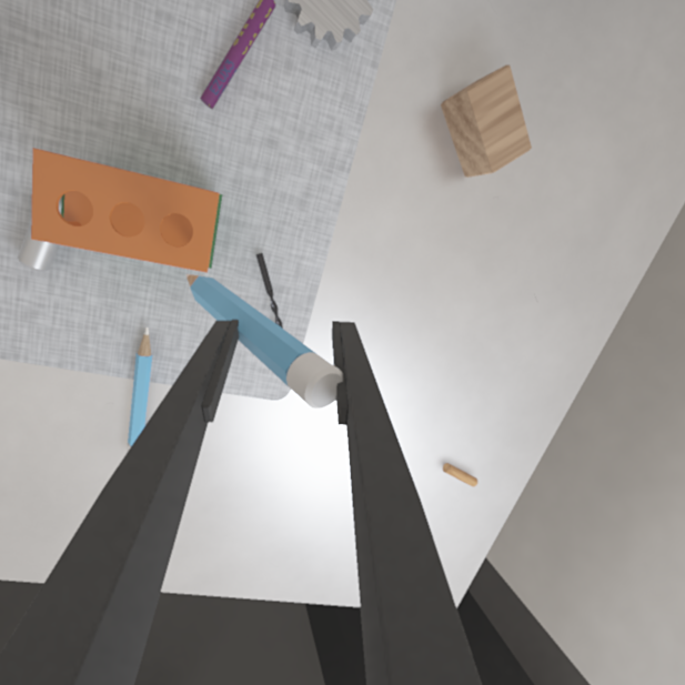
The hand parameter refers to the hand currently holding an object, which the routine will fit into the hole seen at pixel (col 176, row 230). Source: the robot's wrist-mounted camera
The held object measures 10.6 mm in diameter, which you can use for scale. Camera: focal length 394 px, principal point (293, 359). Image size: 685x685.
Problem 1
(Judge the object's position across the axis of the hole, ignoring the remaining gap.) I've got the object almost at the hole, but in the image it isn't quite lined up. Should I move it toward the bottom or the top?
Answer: top
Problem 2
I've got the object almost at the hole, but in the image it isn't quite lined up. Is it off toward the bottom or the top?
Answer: bottom
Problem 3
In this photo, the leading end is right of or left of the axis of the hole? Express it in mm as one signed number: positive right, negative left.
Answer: 3.4
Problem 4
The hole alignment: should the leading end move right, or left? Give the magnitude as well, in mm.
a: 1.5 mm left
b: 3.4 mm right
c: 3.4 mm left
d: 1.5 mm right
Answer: c
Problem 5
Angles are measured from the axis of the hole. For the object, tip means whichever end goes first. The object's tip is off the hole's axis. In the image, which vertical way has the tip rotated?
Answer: Up
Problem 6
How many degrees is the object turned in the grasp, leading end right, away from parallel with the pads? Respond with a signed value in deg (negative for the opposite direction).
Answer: -34
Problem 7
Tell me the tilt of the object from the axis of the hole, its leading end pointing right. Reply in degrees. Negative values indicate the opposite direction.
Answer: -20
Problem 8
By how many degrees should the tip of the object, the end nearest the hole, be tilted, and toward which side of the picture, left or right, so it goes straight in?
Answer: 20° to the right
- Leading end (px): (187, 275)
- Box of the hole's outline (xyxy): [159, 213, 193, 246]
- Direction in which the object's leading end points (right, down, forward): [-0.52, -0.42, 0.75]
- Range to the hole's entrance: 18.0 cm
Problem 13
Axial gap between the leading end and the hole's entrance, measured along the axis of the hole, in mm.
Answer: Unclear from nearly end-on: roughly 0 to 16 mm. A look from the side would settle it.
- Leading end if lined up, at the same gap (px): (174, 230)
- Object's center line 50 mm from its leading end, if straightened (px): (178, 297)
